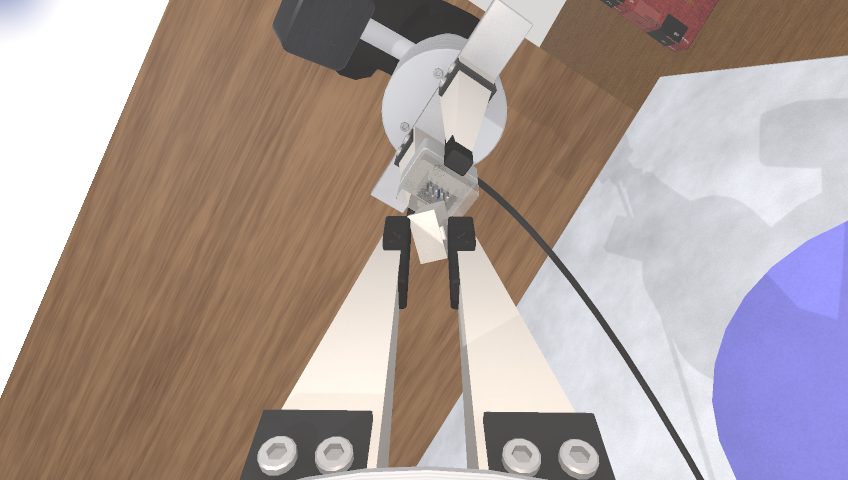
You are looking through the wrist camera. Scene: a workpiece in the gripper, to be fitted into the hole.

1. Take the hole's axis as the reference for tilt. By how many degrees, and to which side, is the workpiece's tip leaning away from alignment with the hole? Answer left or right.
7 degrees, right

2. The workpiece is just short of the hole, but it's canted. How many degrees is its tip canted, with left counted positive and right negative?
-7°

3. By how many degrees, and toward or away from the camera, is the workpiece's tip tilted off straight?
18 degrees, away from the camera.

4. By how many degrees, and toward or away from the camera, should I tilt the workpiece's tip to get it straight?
18 degrees, toward the camera.

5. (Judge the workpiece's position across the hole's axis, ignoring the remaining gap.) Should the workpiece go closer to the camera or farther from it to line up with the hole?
Farther

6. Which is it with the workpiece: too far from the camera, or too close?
Too close to the camera, 1.4 mm.

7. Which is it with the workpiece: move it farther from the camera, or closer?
Move it farther from the camera, 1.4 mm.

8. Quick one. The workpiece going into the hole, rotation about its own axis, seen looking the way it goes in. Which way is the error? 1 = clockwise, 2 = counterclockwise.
1

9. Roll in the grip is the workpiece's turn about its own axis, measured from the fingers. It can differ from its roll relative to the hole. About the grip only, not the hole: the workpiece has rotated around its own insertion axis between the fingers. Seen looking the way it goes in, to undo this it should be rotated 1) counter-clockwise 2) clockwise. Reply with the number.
2

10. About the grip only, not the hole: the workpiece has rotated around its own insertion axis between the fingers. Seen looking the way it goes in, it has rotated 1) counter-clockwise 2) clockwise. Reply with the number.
1

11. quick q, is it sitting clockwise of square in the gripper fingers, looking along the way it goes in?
no

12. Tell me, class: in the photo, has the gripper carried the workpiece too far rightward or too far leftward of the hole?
It has carried it too far rightward.
